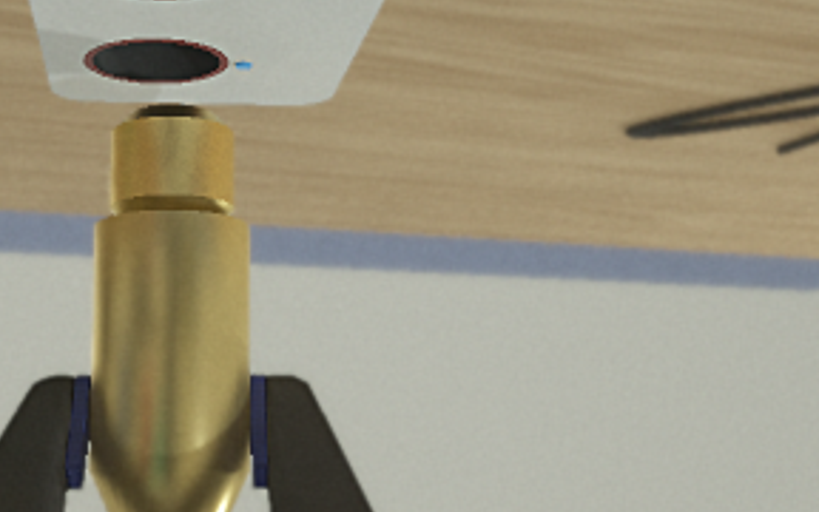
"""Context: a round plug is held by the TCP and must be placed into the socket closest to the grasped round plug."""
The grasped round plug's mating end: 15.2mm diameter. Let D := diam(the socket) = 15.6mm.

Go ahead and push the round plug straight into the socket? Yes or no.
No. Swing the round plug's rear end 2° further from the camera, pivoting on its tip. Move the round plug 2.1 mm to the left and 3.9 mm nearer to the camera. Then slide it straight in.
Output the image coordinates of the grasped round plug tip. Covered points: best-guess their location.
[173, 117]
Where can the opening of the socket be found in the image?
[156, 62]
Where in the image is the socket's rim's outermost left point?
[92, 61]
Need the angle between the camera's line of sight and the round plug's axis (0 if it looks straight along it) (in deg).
72
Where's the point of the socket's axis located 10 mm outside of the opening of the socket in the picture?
[155, 142]
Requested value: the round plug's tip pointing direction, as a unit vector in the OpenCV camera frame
[0.00, -0.98, 0.20]
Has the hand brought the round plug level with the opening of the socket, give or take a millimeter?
no
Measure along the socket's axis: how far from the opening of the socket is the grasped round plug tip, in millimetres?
5.8 mm
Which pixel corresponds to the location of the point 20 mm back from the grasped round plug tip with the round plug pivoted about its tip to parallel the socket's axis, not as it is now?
[172, 277]
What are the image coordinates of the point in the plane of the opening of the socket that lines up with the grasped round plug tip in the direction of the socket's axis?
[173, 72]
